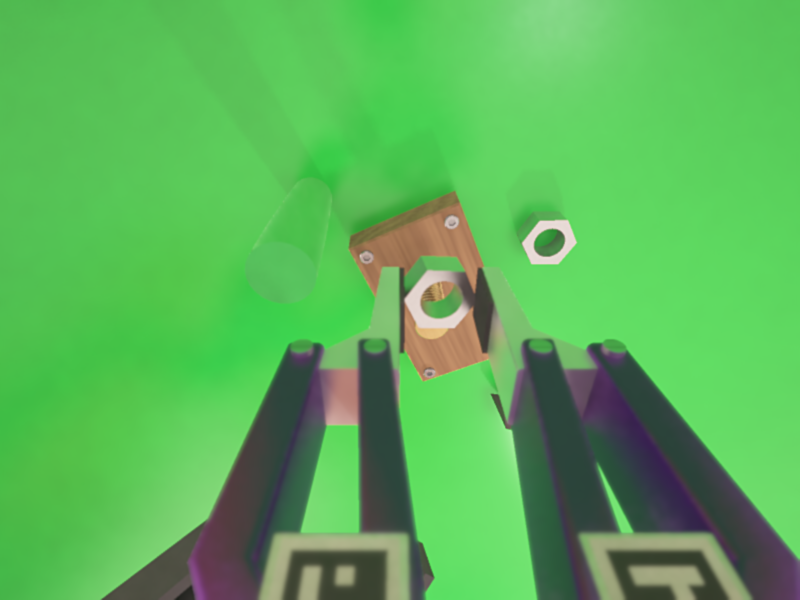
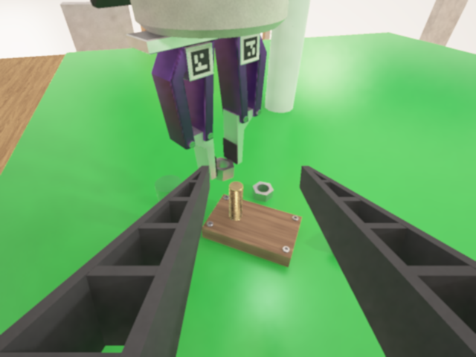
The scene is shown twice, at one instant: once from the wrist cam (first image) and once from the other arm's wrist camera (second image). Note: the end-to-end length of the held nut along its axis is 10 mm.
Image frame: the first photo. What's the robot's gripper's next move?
Swing the held nut's rear end 7° left, pivoting on its leading end. Move the held nut 3 mm left and 17 mm farther from the camera. Then guide it straight on.
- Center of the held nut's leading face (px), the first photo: (434,284)
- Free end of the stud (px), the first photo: (432,326)
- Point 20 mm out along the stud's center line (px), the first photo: (438,365)
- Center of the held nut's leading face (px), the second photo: (221,174)
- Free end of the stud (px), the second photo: (236,185)
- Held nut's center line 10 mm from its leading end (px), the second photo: (221,163)
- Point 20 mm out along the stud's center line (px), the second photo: (236,166)
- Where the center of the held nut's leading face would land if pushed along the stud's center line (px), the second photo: (221,175)
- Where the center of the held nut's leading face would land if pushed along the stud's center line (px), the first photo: (433,280)
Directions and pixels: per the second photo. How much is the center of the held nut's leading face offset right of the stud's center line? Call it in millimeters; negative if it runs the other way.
-12
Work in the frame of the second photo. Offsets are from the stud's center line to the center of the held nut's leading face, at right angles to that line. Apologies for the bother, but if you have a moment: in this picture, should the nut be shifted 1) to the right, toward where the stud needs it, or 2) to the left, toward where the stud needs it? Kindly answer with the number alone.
1
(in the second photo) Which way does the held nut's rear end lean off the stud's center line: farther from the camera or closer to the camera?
Farther
